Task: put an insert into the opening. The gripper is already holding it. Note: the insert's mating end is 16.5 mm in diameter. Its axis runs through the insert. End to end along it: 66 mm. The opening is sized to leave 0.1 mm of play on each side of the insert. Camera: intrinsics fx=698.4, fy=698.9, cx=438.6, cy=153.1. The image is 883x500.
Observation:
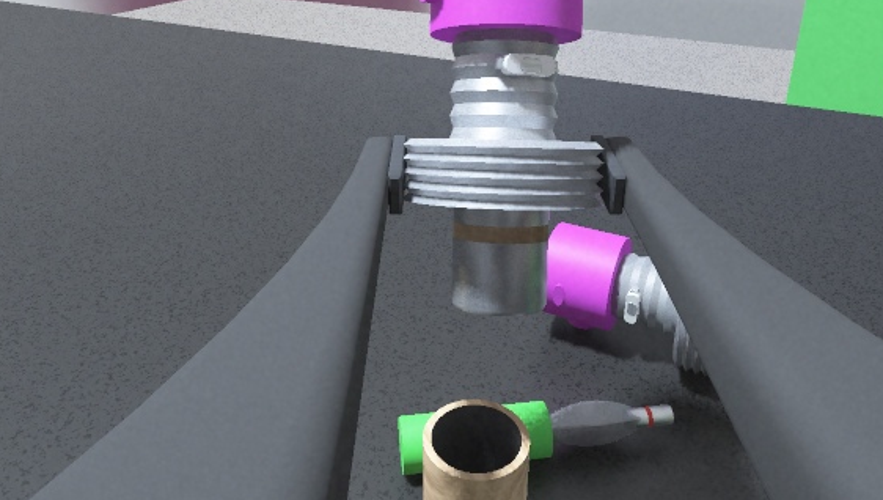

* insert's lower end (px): (498, 305)
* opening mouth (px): (476, 437)
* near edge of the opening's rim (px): (474, 473)
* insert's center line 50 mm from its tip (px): (505, 17)
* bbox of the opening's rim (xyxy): [430, 404, 521, 473]
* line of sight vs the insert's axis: 77.3°
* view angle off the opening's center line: 45.7°
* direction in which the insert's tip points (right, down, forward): [-0.02, 1.00, 0.01]
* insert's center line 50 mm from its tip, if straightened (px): (509, 18)
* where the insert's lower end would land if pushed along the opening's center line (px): (494, 423)

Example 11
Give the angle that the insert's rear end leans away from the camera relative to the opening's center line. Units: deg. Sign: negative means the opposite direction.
+21.7

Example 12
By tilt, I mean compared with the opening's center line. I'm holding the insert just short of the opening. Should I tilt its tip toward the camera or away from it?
Away from the camera.

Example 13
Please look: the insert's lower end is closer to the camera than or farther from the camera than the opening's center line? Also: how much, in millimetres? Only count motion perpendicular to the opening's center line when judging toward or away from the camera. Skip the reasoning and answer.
farther, 4 mm

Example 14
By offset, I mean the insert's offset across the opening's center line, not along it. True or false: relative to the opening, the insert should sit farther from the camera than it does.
False
